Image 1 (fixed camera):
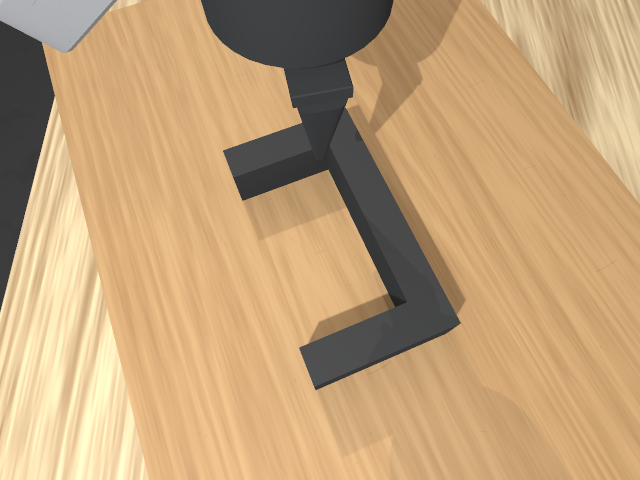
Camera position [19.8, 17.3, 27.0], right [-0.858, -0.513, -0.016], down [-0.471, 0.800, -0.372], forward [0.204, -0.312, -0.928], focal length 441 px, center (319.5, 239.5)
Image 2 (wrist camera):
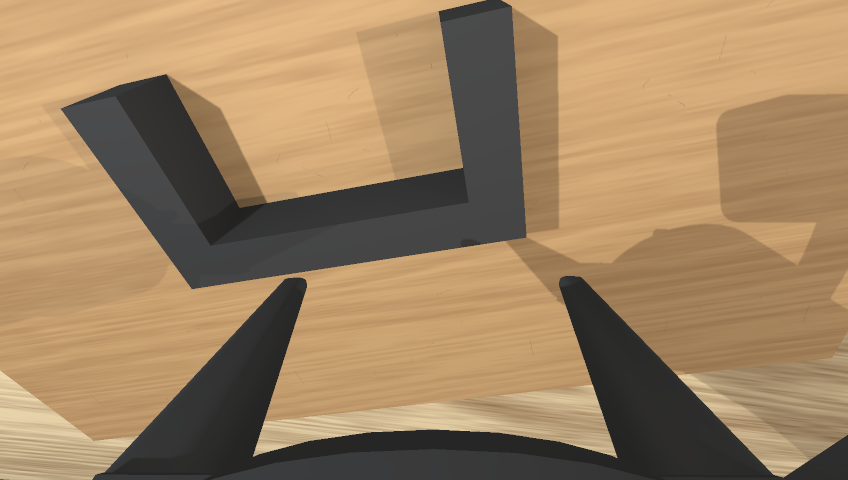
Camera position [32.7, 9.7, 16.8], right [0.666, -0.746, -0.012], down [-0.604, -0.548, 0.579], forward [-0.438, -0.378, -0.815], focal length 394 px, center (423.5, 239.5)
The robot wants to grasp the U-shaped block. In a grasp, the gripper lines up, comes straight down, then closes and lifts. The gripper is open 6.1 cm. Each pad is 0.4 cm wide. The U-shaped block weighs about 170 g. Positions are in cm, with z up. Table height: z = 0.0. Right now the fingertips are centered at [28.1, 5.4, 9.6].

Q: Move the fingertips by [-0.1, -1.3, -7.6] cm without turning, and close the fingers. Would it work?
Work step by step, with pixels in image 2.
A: Open fingertips: [377, 177] and [525, 176]
Their height above the table: 2.0 cm
Way in: clear.
The fingers overlap it by 1.2 cm from their tips.
Width at the pads: 2.2 cm
Once gripped, the pads press on it about 10° from head-on.
Weight: about 170 g
Center of mass: [334, 188], 7.0 cm horizontally from the middle of where it's gripped
The pads can hold that.
Answer: Yes

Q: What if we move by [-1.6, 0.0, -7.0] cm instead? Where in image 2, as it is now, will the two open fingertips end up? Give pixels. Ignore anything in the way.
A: [330, 189] and [481, 187]

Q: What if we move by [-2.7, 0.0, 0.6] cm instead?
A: [246, 353] and [481, 353]
